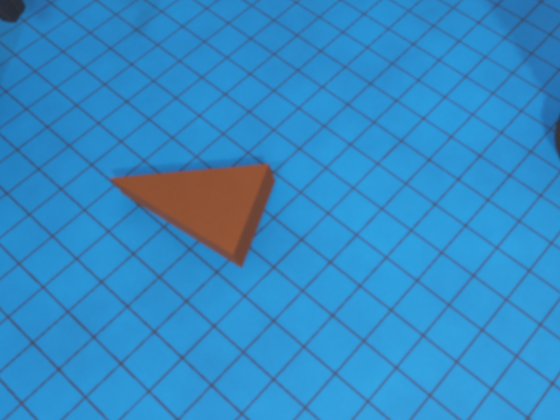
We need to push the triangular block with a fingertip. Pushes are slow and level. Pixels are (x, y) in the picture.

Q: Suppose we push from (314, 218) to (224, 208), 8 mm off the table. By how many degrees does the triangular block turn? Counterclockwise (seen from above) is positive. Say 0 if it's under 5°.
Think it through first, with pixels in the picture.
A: In the picture, it goes mostly left.
The center of mass is at (208, 205).
The push's line passes through the center of mass.
Pushing left, through the center of mass, slides it with almost no turn.
Answer: 0
